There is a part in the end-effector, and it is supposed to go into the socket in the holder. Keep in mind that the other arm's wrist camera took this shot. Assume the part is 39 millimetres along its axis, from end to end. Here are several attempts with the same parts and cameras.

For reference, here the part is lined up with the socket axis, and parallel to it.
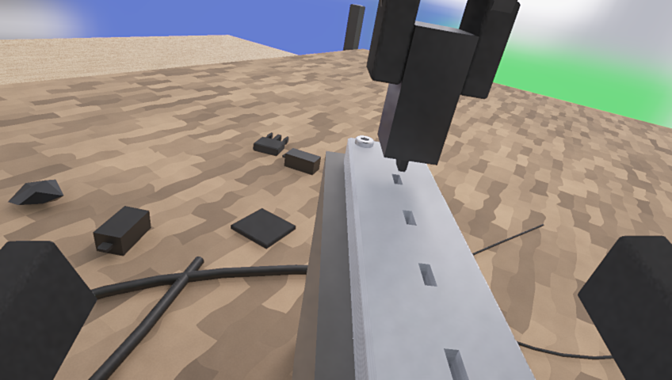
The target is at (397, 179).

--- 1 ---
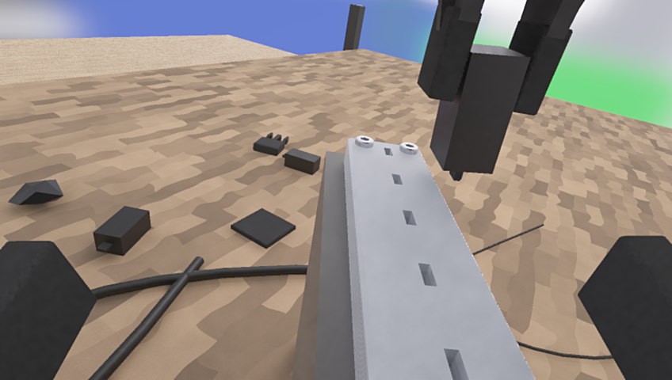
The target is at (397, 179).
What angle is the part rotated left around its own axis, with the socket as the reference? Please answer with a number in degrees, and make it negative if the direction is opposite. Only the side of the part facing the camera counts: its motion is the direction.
0
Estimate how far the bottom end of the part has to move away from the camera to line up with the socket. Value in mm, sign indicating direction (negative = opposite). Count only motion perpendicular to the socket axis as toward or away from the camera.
-12.6
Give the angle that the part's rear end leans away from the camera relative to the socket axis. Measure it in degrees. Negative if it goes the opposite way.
-2
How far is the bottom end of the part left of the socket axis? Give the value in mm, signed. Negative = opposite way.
-16.6
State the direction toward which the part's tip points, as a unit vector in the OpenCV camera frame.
[-0.08, 0.86, 0.50]
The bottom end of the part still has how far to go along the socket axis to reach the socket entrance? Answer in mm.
0.6 mm

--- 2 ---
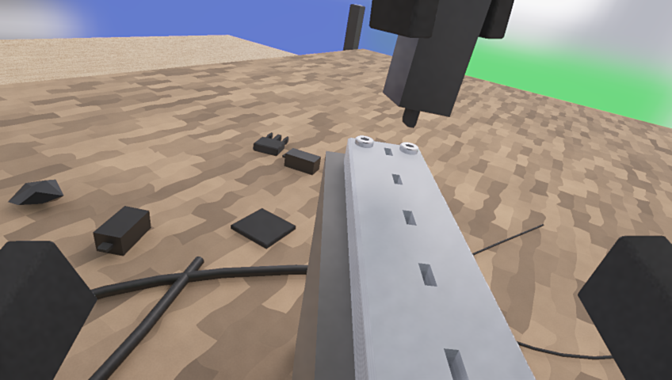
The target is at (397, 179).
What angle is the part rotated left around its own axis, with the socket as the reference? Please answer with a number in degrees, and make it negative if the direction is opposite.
-7
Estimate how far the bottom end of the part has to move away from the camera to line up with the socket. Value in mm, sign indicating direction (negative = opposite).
-4.8
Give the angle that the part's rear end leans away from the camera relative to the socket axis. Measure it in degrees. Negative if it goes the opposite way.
5
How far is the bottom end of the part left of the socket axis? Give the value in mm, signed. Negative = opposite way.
1.1
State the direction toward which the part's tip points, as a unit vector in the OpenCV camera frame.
[-0.22, 0.88, 0.42]
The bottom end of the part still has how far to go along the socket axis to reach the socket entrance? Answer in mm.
15.8 mm
